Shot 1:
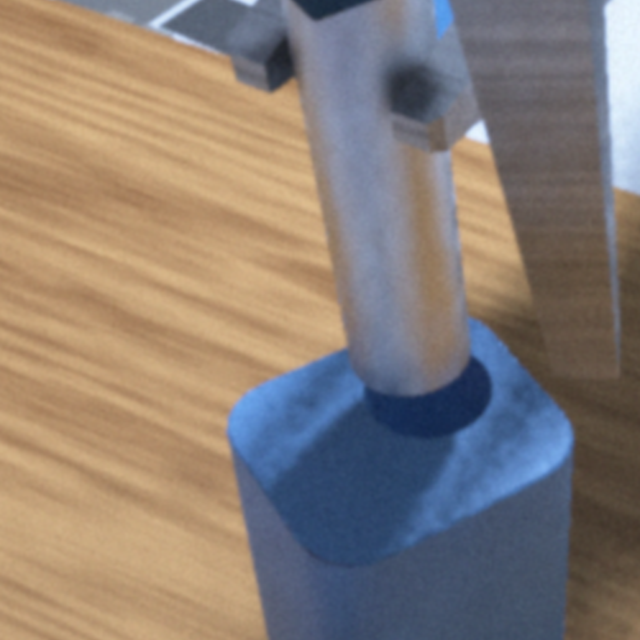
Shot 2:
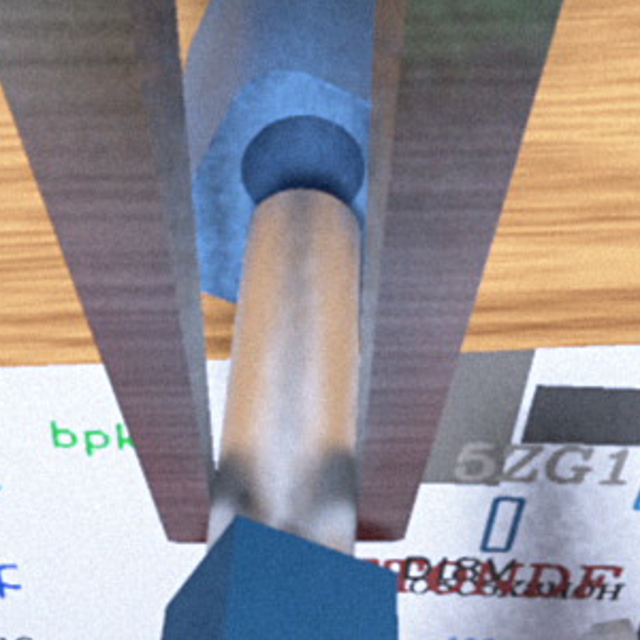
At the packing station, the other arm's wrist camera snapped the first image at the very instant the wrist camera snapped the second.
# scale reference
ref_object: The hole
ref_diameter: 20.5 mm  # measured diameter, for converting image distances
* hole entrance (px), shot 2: (302, 171)
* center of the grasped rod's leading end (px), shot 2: (303, 237)
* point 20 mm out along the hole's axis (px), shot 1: (423, 299)
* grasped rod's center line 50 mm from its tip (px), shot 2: (286, 472)
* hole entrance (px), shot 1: (428, 389)
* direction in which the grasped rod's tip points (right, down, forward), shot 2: [0.06, -0.75, 0.66]
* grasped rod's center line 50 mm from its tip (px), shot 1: (370, 81)
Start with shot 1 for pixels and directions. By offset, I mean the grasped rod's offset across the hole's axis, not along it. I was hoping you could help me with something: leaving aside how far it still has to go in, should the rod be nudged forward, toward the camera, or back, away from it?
back
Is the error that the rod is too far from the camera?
No
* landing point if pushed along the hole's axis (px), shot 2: (302, 193)
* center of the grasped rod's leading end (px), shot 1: (410, 350)
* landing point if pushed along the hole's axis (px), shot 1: (414, 406)
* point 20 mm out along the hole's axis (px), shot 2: (303, 243)
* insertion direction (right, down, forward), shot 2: [0.01, -0.73, 0.68]
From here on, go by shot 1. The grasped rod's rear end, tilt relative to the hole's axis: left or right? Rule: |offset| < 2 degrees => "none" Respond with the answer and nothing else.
left
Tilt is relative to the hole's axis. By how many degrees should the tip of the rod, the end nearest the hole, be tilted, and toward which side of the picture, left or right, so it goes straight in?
3° to the left
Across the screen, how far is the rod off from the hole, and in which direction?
2.4 mm to the left
